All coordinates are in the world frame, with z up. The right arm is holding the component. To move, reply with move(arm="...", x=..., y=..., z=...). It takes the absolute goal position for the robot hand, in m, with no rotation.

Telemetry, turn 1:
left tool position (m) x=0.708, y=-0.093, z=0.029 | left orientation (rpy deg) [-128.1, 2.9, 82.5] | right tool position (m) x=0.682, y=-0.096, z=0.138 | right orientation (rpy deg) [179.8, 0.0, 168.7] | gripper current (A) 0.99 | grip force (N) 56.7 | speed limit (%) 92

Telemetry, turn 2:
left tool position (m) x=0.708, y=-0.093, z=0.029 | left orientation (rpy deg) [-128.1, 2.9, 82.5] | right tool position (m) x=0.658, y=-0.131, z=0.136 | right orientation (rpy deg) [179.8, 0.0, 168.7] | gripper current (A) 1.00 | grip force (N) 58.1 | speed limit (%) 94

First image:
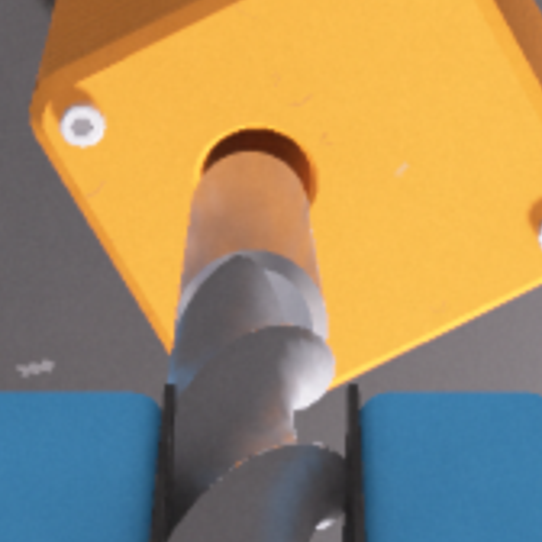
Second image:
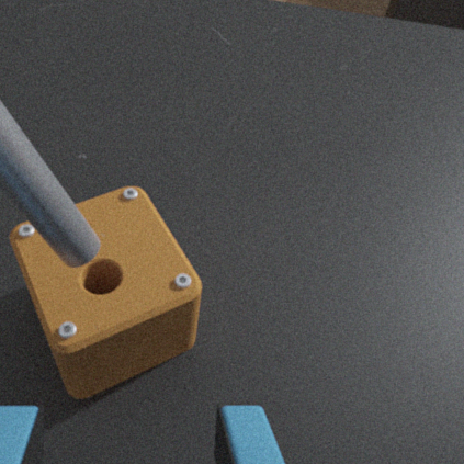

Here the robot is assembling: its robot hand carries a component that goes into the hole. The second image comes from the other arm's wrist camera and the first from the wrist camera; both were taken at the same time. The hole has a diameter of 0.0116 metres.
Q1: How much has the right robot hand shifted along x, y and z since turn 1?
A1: x=-0.024, y=-0.035, z=-0.002
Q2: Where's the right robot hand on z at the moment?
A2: 0.136 m
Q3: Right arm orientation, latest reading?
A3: [179.8, 0.0, 168.7]
